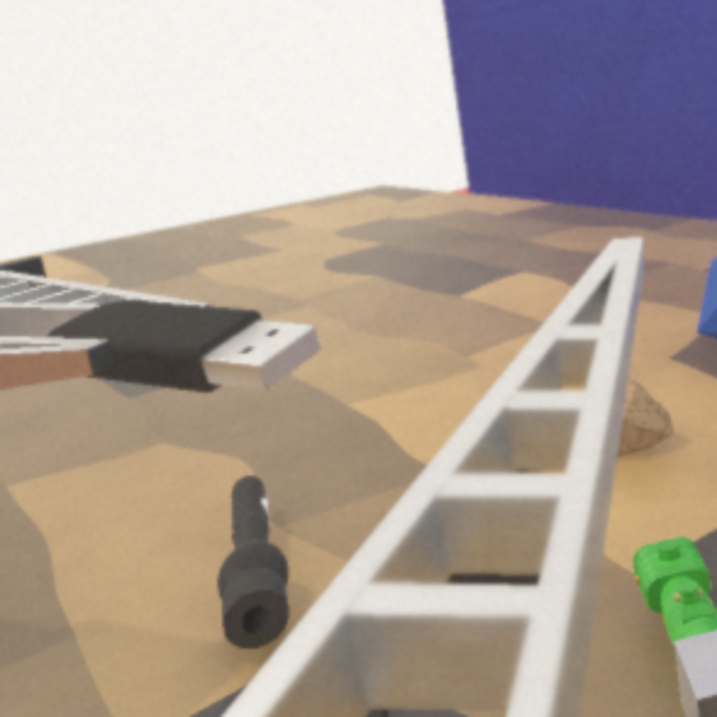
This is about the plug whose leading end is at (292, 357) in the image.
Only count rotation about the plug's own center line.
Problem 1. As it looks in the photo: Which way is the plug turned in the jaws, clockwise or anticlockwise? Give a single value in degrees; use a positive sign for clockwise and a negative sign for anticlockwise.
-11
